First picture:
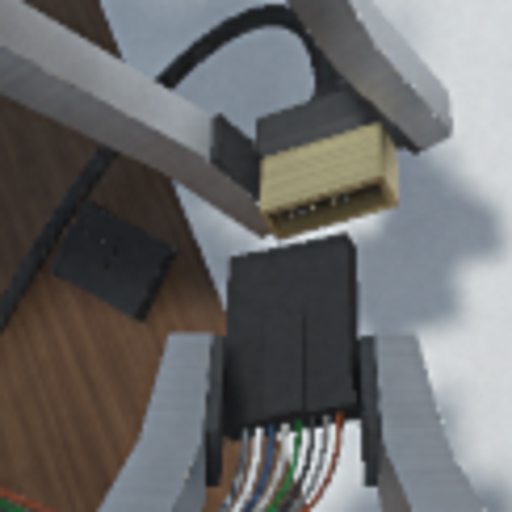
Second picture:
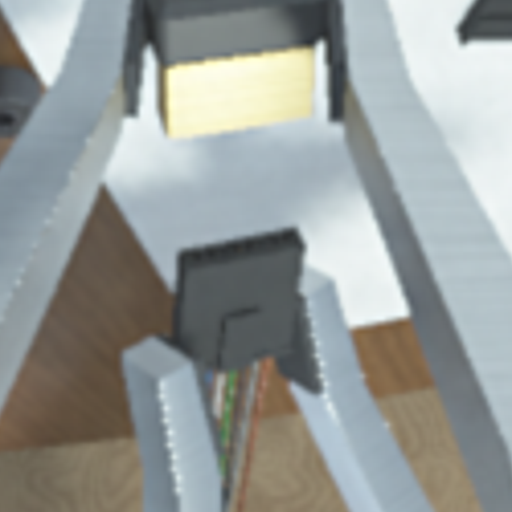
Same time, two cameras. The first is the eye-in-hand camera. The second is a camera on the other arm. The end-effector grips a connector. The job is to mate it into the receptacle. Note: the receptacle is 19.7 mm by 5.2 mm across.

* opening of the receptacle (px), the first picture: [328, 209]
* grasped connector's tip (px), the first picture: [292, 251]
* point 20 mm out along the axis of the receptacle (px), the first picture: [327, 301]
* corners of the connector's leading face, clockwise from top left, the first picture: [228, 255], [346, 229], [356, 245], [239, 271]
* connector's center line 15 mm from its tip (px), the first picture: [292, 335]
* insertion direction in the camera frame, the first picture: [0.08, -0.60, 0.80]
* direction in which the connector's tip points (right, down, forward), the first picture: [0.04, -0.70, 0.72]
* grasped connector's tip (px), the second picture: [242, 247]
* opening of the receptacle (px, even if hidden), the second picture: [234, 112]
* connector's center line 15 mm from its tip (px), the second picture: [235, 304]
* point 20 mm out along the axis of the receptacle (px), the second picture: [232, 208]
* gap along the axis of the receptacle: 18.2 mm
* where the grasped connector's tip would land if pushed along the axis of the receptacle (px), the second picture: [245, 158]
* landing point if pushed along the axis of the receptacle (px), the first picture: [295, 167]

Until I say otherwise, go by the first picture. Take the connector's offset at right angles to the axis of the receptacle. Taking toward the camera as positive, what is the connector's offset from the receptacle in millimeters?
9.4 mm

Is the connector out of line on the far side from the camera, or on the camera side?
On the camera side, 9.4 mm.

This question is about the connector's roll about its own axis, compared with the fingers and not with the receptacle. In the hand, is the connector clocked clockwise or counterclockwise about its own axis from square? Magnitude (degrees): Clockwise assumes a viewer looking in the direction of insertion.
21° counterclockwise

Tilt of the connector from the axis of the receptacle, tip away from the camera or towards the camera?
towards
